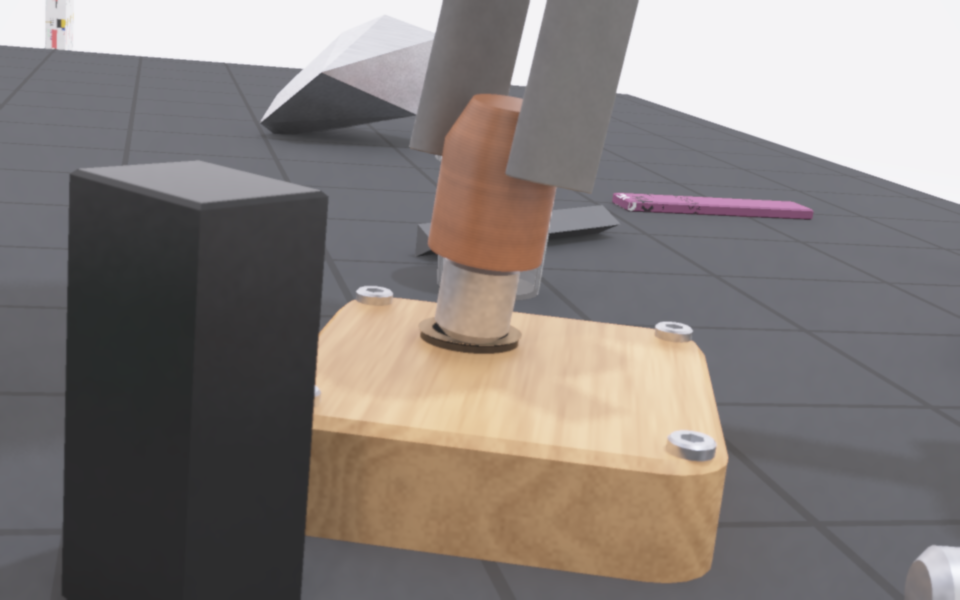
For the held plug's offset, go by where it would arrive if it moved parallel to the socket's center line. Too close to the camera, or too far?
Too close.
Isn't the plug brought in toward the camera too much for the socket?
Yes
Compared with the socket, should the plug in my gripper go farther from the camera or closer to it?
It should go farther from the camera.
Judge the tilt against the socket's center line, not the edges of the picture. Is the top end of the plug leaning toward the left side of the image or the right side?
Right side
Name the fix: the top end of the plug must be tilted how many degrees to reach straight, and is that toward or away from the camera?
4 degrees away from the camera
